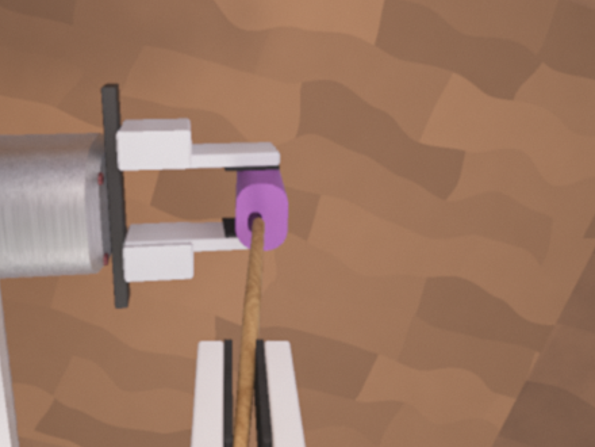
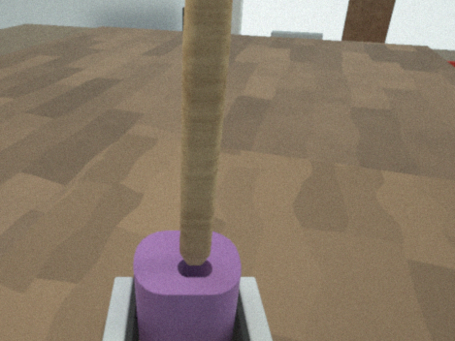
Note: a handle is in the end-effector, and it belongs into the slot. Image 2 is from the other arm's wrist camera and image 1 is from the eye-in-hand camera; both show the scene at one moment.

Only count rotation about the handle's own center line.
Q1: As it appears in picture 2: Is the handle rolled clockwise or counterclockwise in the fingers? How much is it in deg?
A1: 0°
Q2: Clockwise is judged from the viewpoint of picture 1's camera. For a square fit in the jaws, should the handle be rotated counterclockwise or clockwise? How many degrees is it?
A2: 0°
